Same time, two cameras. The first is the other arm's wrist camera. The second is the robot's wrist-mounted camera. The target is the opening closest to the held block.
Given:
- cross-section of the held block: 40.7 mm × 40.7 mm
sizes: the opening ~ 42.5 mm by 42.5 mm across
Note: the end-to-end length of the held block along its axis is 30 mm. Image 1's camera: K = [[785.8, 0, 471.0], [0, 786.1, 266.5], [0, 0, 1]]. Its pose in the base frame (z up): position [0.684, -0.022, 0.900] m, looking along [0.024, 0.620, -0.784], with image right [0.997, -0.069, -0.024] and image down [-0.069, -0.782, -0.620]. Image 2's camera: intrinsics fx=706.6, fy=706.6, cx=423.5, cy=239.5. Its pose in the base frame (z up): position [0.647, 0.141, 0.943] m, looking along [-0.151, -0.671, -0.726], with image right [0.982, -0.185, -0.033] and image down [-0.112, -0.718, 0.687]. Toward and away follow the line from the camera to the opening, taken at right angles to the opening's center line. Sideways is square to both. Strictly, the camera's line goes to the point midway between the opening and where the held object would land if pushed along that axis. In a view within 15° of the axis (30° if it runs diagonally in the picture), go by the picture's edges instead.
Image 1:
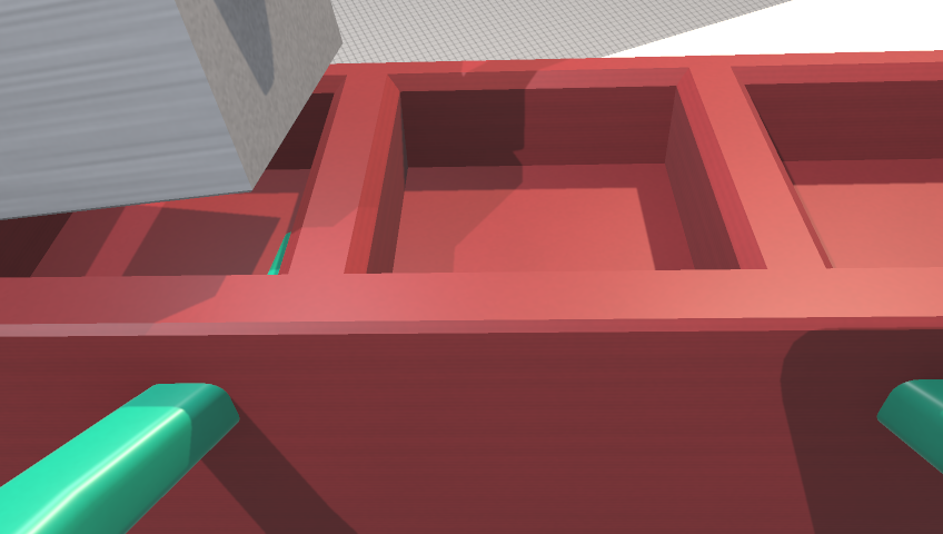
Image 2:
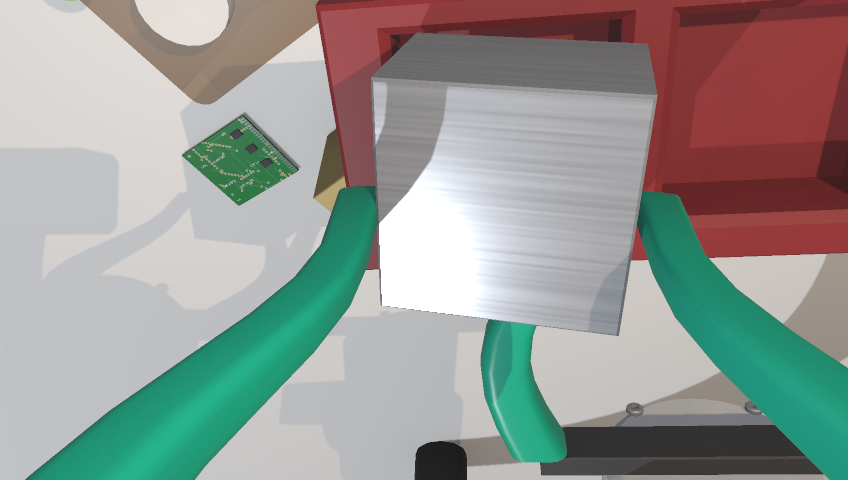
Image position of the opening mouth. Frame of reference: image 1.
(151, 161)

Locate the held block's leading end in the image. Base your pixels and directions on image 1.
(161, 127)

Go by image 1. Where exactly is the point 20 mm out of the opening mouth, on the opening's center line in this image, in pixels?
(100, 19)

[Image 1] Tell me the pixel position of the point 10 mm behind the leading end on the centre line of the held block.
(127, 55)

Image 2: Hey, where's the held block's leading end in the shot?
(521, 144)

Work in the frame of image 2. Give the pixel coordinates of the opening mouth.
(507, 137)

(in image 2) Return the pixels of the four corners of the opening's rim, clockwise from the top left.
(388, 38), (624, 22), (611, 223), (411, 232)

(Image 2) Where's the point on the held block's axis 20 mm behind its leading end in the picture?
(509, 188)

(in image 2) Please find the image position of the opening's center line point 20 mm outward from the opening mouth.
(511, 186)

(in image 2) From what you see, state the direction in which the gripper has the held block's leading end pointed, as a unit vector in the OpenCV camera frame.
[0.22, -0.48, 0.85]

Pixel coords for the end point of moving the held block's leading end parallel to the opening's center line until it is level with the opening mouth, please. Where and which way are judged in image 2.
(520, 134)

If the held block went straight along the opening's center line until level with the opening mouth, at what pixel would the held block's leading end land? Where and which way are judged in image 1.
(171, 158)

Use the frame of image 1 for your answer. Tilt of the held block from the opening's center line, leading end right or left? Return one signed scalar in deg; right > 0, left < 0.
6

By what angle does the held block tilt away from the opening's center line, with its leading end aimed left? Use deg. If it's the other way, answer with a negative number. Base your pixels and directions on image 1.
-6

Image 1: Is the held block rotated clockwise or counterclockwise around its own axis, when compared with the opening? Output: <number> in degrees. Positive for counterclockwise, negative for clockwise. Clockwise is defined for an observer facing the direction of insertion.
-4

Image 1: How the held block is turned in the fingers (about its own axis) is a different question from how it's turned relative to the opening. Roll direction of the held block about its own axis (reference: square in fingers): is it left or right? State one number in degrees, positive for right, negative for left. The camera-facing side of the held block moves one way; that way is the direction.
0

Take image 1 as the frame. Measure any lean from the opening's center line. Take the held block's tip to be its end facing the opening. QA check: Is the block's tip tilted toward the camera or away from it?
The tip is tilted 8° toward the camera.

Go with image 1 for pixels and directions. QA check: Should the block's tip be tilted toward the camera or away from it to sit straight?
The tip should be tilted 8° away from the camera.

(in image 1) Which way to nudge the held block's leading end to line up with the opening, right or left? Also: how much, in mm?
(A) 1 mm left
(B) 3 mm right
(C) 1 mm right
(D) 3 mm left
D

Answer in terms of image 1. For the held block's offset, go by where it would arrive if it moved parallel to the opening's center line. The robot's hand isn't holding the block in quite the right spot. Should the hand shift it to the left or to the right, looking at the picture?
It should shift it to the left.

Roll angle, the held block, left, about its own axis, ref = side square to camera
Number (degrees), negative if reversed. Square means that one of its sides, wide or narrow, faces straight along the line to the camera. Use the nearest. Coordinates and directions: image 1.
34

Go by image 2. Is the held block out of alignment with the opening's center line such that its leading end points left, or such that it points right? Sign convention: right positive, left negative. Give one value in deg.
8
